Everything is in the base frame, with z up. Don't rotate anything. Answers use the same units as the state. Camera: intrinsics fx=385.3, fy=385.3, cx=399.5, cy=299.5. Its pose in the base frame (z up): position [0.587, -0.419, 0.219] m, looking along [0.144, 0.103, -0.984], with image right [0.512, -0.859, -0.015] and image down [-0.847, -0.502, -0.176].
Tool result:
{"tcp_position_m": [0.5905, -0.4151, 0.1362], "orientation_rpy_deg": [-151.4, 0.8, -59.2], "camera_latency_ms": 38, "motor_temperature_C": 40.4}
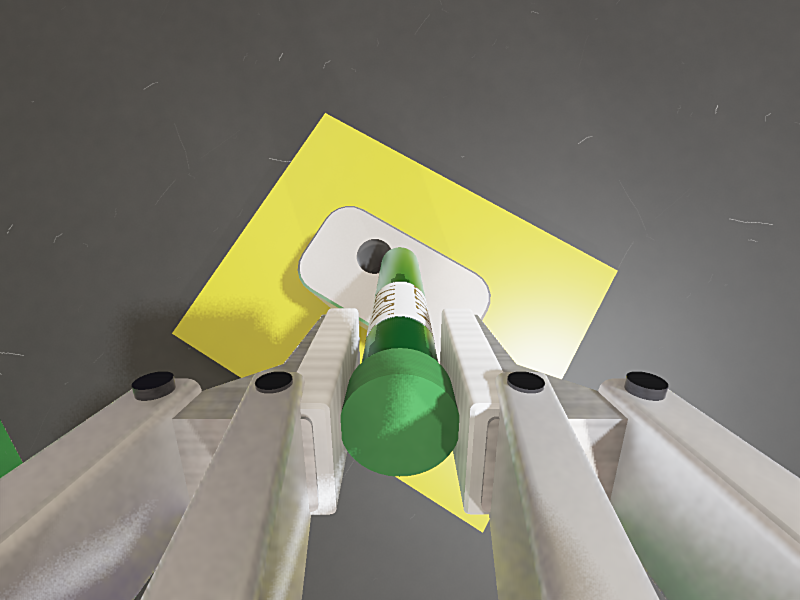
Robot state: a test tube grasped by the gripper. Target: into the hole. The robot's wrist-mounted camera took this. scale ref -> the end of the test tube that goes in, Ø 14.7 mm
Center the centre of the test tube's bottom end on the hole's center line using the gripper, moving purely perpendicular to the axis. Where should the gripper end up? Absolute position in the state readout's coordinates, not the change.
[0.5905, -0.4024, 0.1362]
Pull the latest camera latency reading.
38 ms
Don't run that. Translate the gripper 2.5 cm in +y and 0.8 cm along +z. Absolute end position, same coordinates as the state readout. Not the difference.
[0.5905, -0.3901, 0.1442]
